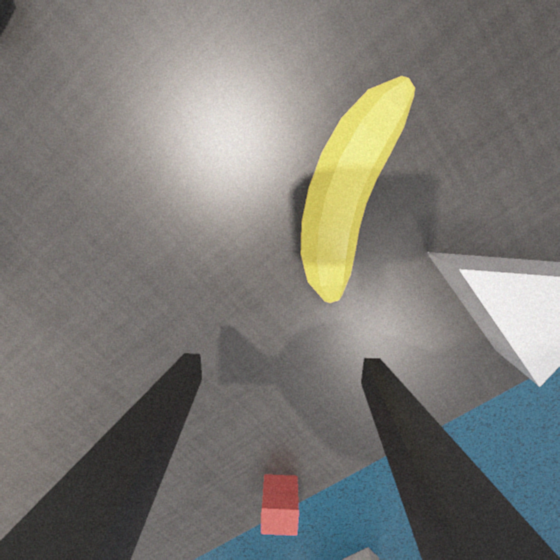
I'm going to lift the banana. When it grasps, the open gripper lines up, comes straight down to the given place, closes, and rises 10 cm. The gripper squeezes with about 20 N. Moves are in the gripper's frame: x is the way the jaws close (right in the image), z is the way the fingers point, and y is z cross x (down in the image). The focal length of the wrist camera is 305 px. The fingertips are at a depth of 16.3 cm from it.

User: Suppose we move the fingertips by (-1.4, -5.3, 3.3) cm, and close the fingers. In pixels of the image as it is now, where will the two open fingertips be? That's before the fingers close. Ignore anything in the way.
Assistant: (186, 253) and (333, 256)

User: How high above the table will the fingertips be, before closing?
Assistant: 1.6 cm

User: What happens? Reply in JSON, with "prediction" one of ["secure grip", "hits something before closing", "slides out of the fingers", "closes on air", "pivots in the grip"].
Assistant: {"prediction": "hits something before closing"}
